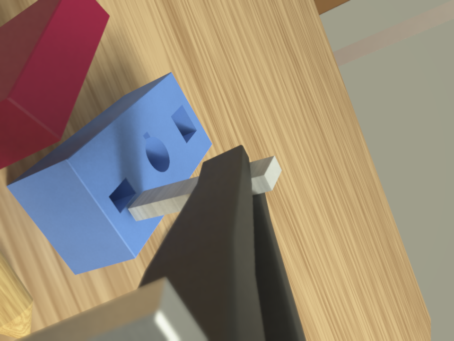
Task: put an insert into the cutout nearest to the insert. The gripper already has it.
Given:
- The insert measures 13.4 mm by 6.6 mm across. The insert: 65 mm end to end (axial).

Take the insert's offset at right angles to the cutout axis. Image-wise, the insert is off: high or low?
Low

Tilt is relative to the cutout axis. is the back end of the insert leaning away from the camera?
no

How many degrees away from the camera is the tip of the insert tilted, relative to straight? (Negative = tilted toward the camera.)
4.3°

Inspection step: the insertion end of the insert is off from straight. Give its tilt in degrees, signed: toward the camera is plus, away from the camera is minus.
-4.3°

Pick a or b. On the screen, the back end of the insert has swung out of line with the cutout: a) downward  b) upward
a

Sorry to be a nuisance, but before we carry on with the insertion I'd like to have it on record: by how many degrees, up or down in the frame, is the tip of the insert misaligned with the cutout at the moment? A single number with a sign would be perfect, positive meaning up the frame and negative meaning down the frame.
+3.7°

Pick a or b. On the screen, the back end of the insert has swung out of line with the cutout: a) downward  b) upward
a

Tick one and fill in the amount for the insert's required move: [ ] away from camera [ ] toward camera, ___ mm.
Toward camera, 3.8 mm

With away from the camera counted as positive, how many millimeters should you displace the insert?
-3.8 mm
